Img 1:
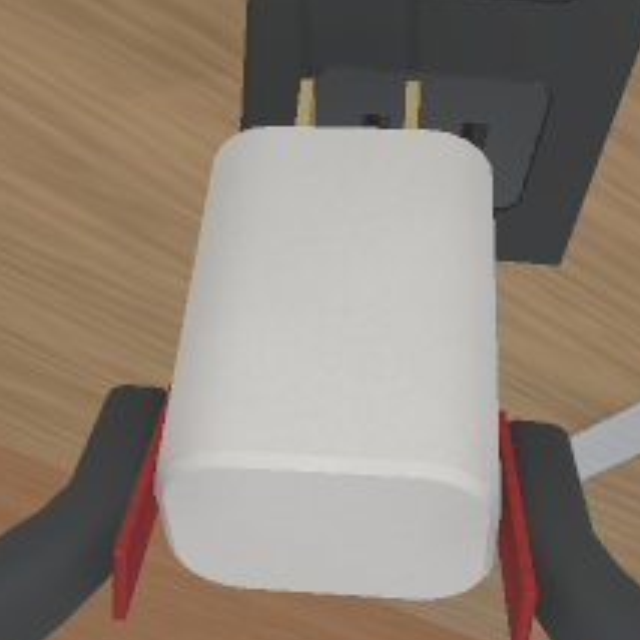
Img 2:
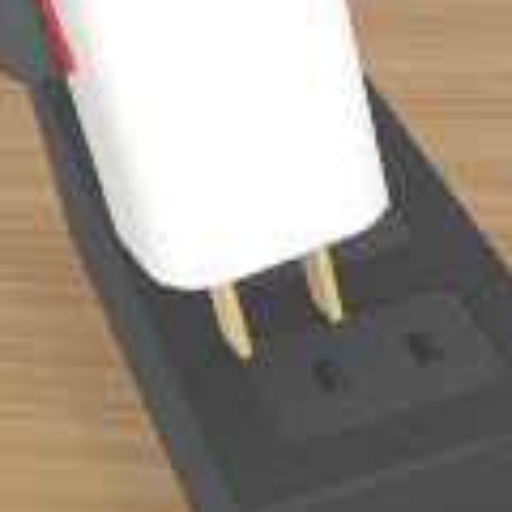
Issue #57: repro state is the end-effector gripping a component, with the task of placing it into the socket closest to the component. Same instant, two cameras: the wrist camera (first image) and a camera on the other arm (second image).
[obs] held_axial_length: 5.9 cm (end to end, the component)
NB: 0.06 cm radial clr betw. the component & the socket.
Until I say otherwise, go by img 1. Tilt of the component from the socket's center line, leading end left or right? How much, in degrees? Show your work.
Leading end at (360, 97)
50 mm back along its center line: (332, 452)
If it were straight, that would be at (352, 454)
The difference has a component of 20.0 px left
At about 10.45 px/mm, that's 20.0 / 10.45 = 1.9 mm
Its tail end leans asin(1.9 / 50) = 2° that way, so its leading end points right
Final answer: 2° right
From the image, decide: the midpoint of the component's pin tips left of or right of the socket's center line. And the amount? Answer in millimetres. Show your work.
Leading end at (360, 97), socket at (421, 142)
Gap along the axis ≈ 2.3 mm
Pushed straight in, it lands at (360, 84)
Its miss has a component of 60.5 px left
Scale that way ≈ 7.91 px/mm
Offset = 60.5 / 7.91 = 7.6 mm
Final answer: 7.6 mm left
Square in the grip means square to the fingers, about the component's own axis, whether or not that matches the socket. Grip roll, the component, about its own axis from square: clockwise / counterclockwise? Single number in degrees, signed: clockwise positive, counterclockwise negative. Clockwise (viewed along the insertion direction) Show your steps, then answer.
Across its leading end, its midline runs from (303, 96) to (418, 98)
Square in the fingers, that would run from (302, 93) to (418, 102)
So it's rolled about 4° counterclockwise
Final answer: -4
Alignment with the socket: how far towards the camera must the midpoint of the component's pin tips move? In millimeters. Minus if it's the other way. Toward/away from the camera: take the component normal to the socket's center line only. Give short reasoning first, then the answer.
Img 1: leading end at (360, 97), socket at (421, 142)
Img 2: leading end at (284, 328), socket at (374, 359)
Let g be the gap along the axis, d the offset away from img 1's camera, and s the offset to the right in img 1
s ≈ -7.6 mm
In img 1 it looks -5.7 mm out along the axis: 0.71 g + 0.71 d + 0.02 s = -5.7
In img 2 it looks 5.9 mm out along the axis: 0.81 g - 0.55 d + 0.2 s = 5.9
Solving: g = 2.3 mm, d = -10.1 mm
Final answer: -10.1
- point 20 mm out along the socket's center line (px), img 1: (424, 261)
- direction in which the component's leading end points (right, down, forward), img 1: [0.10, -0.74, 0.67]
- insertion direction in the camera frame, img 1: [0.06, -0.74, 0.67]
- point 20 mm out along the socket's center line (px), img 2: (350, 230)
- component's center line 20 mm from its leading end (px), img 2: (249, 200)
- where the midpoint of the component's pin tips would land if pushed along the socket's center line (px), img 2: (287, 343)
